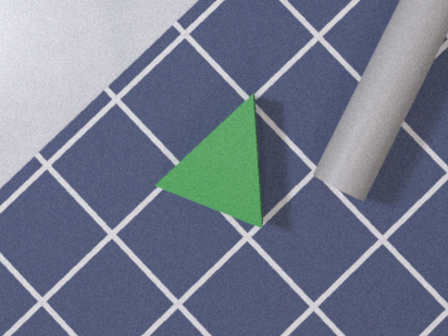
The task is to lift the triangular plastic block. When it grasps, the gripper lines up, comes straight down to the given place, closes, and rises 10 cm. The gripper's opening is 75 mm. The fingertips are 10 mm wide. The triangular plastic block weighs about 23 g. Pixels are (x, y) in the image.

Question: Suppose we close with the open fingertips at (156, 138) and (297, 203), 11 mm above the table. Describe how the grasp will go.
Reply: It's held firmly, and lifts cleanly.
